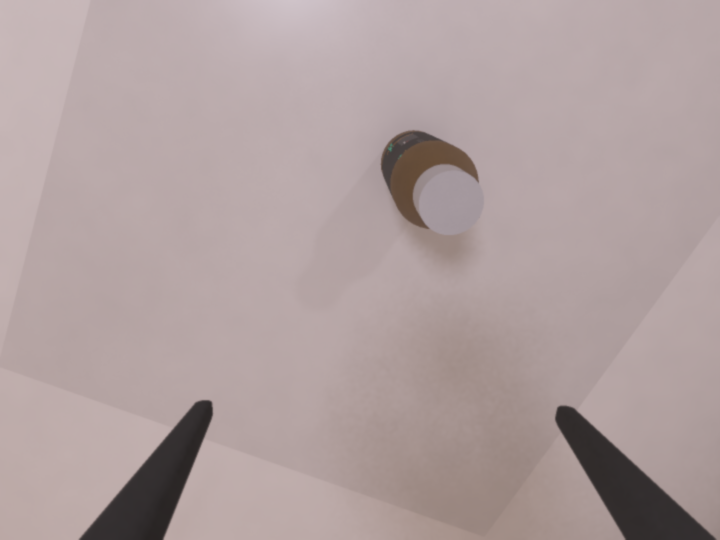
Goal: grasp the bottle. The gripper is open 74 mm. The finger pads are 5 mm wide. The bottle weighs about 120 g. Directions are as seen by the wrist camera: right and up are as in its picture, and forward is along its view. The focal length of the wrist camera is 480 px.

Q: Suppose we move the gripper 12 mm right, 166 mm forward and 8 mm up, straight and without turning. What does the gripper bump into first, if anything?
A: Nothing

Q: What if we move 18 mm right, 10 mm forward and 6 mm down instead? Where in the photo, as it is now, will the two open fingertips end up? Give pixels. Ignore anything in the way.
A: [304, 420] and [616, 425]

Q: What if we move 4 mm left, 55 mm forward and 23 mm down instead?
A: [252, 431] and [476, 434]

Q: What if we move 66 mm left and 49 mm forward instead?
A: [51, 363] and [288, 367]

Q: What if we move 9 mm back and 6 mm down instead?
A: [196, 451] and [573, 456]

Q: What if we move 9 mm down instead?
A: [212, 451] and [555, 456]

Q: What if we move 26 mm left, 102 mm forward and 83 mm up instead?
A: [226, 143] and [399, 148]

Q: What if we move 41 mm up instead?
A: [212, 214] and [555, 224]

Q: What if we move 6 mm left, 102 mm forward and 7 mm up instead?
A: [271, 321] and [444, 325]
